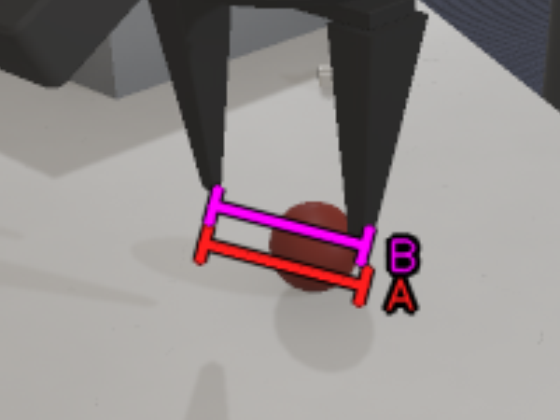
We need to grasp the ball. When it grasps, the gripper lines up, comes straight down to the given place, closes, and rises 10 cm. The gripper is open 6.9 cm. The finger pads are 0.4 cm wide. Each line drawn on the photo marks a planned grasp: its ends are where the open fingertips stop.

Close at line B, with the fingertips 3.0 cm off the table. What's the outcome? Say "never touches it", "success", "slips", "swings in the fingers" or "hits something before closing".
slips
